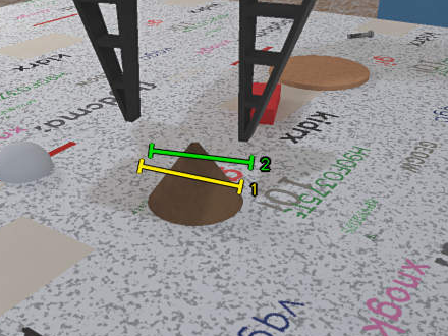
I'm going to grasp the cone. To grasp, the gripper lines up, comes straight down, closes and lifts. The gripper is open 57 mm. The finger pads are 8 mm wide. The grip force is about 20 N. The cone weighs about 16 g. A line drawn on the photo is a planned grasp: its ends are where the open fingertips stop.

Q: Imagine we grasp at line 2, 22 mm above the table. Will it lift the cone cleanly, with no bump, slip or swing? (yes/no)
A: no
